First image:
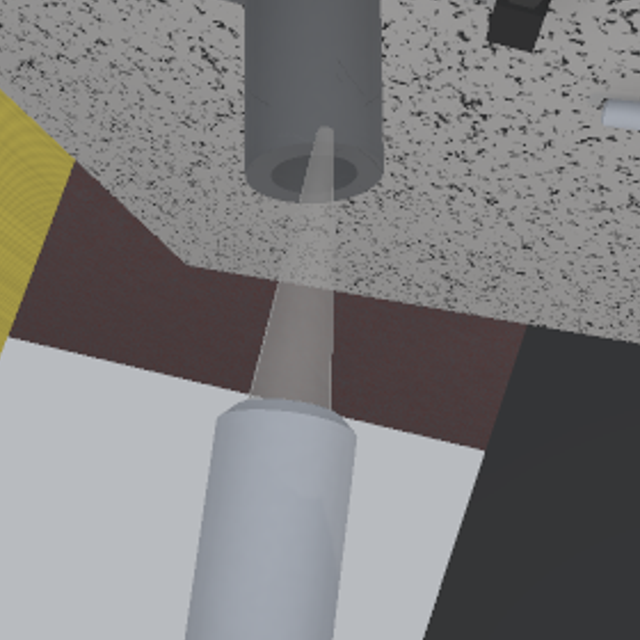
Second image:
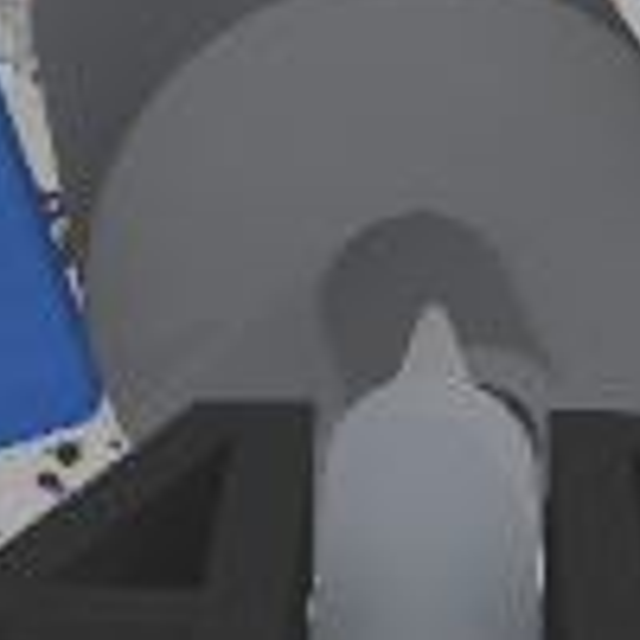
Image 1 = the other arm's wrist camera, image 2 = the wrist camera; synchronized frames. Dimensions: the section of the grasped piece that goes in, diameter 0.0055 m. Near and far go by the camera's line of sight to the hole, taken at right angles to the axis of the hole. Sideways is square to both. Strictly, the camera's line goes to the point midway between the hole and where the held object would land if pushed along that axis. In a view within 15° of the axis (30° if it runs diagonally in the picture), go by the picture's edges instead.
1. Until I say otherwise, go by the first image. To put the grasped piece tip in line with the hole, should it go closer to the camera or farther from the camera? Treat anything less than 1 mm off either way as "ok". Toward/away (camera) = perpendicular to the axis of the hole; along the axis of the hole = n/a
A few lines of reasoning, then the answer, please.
The first image: tip at [325, 131], hole at [314, 174]
The second image: tip at [434, 316], hole at [473, 447]
Let g be the gap along the axis, d the offset away from the first image's camera, and s the offset to the right in the first image
s ≈ 0.9 mm
In the first image it looks -2.8 mm out along the axis: 0.91 g + 0.42 d = -2.8
In the second image it looks -6.4 mm out along the axis: 0.38 g + 0.92 d - 0.03 s = -6.4
Solving: g = 0.1 mm, d = -7.0 mm
Final answer: farther

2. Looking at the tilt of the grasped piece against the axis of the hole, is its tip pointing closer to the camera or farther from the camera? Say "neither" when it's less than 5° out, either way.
neither

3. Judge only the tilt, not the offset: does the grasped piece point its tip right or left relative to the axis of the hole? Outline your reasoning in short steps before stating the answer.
Tip at [325, 131]
30 mm back along its center line: [267, 575]
If it were straight, that would be at [330, 581]
The difference has a component of 62.9 px left
At about 16.04 px/mm, that's 62.9 / 16.04 = 3.9 mm
Its tail end leans asin(3.9 / 30) = 7° that way, so its tip points right
Final answer: right
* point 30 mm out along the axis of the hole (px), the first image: [318, 582]
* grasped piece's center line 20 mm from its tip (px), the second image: [430, 468]
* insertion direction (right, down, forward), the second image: [-0.03, -0.30, 0.95]
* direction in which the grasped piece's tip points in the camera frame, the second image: [0.12, -0.30, 0.95]
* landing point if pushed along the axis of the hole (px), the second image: [433, 314]
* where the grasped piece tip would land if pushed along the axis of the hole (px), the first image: [325, 127]

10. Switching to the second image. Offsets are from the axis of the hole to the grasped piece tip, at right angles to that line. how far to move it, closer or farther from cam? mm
farther, 7.1 mm

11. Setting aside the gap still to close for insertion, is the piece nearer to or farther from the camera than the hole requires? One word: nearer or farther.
nearer
